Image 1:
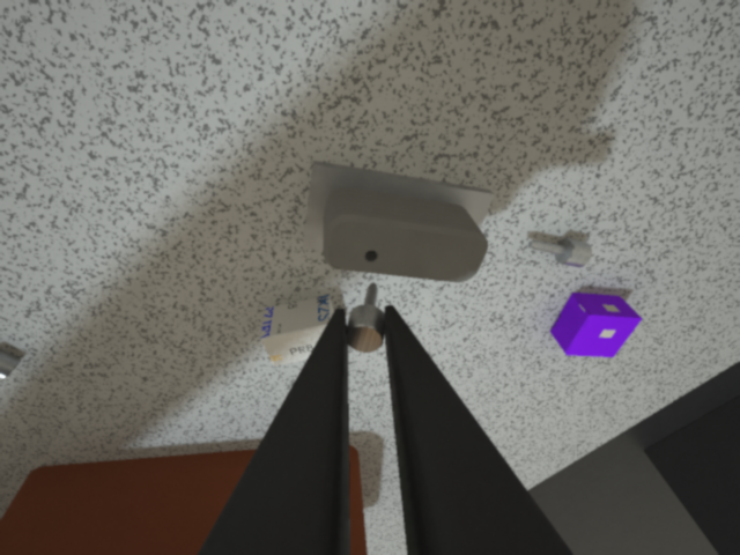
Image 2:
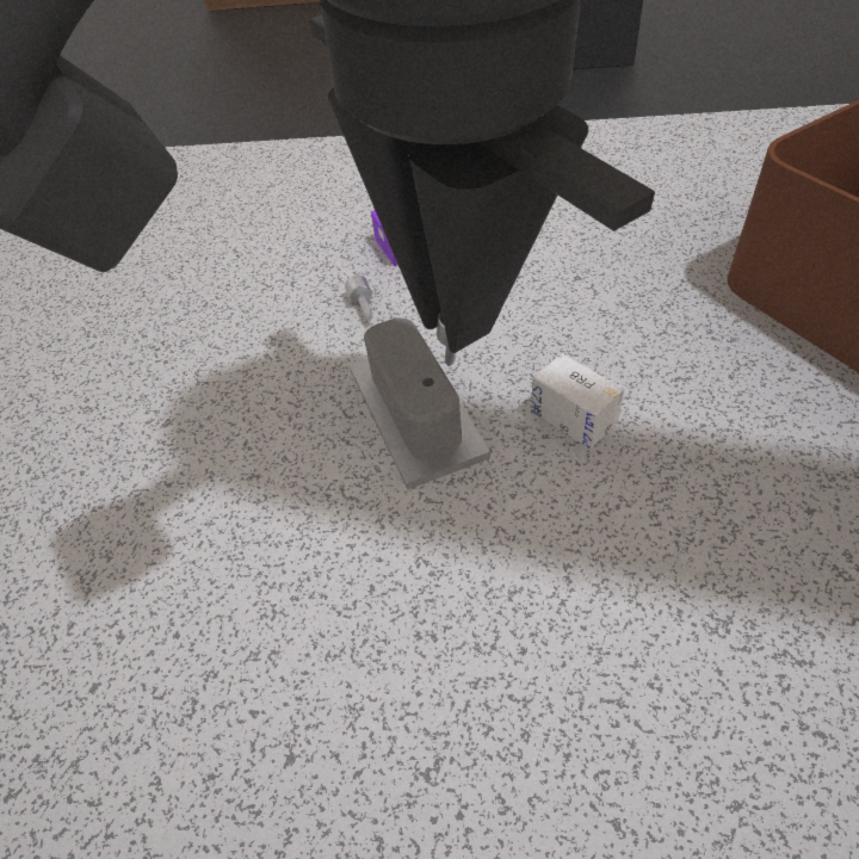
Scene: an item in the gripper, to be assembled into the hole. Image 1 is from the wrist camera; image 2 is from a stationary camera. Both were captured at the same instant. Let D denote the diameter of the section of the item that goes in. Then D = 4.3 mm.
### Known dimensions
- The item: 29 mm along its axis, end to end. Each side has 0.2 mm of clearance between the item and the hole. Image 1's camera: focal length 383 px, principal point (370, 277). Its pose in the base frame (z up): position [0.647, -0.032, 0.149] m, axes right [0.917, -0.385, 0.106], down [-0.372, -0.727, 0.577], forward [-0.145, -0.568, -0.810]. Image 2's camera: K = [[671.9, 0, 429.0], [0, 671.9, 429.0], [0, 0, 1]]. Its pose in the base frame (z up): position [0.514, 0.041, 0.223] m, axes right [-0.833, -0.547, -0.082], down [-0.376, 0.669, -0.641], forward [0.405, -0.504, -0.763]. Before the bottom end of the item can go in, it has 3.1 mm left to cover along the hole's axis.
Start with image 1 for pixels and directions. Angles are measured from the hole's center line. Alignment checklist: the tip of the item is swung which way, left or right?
right

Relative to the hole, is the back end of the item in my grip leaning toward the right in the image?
No

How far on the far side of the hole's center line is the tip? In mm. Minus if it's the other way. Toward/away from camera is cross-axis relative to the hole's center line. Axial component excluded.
11
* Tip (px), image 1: (373, 285)
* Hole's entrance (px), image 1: (371, 256)
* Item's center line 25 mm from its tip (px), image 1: (365, 331)
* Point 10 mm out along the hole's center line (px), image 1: (374, 272)
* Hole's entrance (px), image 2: (428, 381)
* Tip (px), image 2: (449, 363)
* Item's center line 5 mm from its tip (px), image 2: (450, 355)
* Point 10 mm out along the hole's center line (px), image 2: (426, 363)
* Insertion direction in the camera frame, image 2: [0.08, 0.64, 0.76]
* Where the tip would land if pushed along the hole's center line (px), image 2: (449, 368)
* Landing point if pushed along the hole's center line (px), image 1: (372, 280)
